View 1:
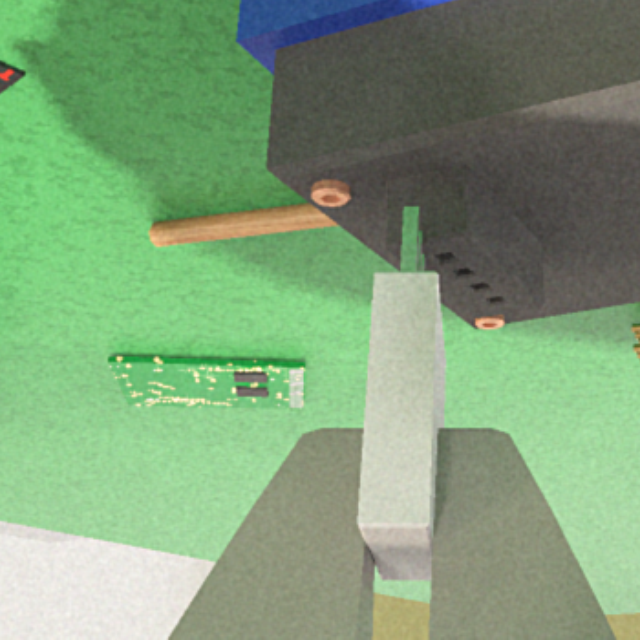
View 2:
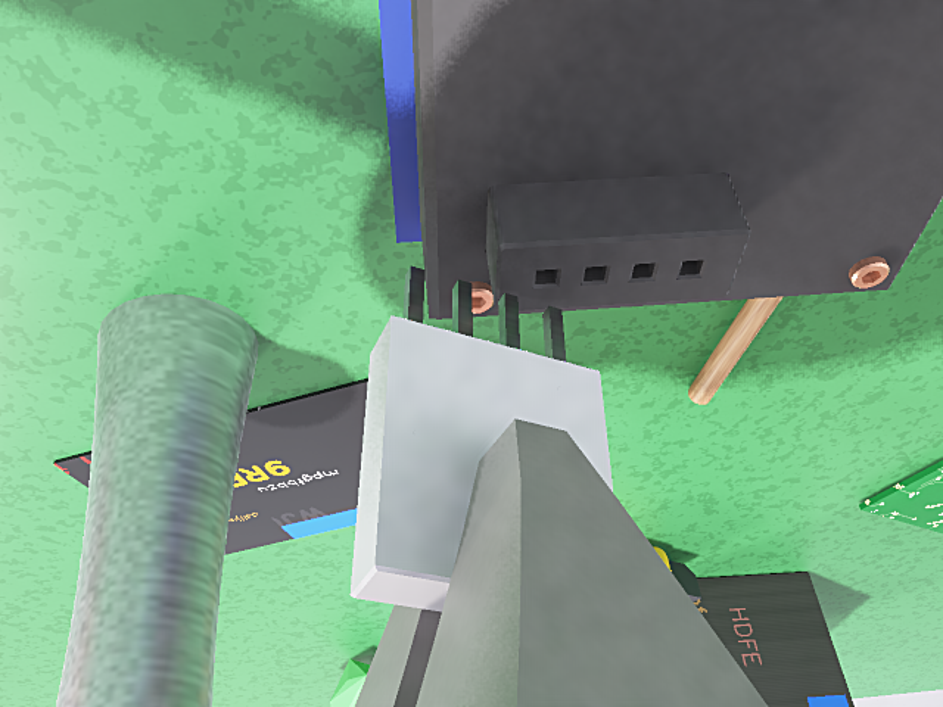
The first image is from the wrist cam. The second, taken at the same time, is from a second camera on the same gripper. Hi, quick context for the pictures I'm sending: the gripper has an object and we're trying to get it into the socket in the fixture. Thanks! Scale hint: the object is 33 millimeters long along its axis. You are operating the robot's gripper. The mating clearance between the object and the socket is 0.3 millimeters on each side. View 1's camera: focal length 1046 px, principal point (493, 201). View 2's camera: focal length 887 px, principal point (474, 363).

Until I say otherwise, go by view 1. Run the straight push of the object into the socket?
Not yet. Swing the object's back end 5 degrees away from the camera, pivoting on its tip. Roll it 22 degrees counterclockwise, as seen from its back end. Move the object 6.3 mm right and 12.6 mm away from the camera. Then slide it straight in.
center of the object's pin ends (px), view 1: (416, 246)
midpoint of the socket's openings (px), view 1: (470, 280)
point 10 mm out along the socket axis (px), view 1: (472, 360)
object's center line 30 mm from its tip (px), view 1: (404, 522)
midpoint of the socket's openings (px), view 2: (619, 274)
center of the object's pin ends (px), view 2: (485, 292)
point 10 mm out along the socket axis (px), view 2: (640, 351)
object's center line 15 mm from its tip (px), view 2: (487, 415)
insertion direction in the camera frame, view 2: [-0.10, -0.80, 0.59]
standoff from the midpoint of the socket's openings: 0.9 mm
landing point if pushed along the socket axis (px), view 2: (484, 285)
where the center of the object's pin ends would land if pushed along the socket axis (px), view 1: (416, 238)
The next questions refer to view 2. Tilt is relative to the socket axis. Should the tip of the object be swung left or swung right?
It should be swung left.
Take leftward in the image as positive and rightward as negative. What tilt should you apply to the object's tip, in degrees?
5°
